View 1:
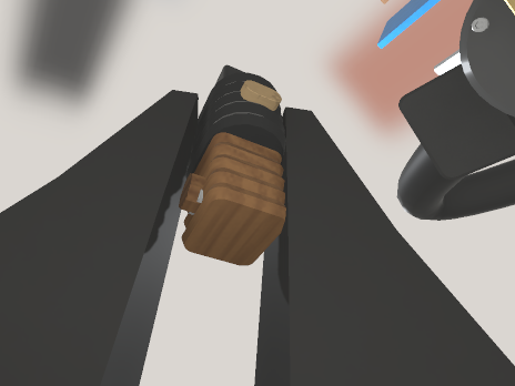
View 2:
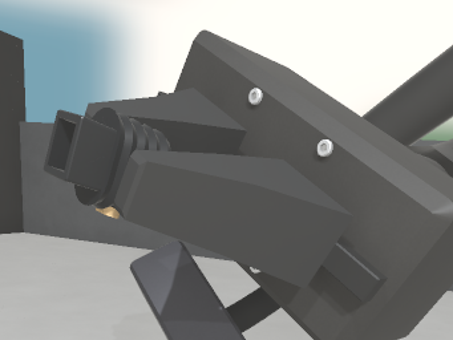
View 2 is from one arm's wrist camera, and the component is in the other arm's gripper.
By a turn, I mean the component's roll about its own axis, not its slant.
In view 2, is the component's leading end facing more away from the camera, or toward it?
toward

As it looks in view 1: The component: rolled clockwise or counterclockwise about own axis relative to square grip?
clockwise
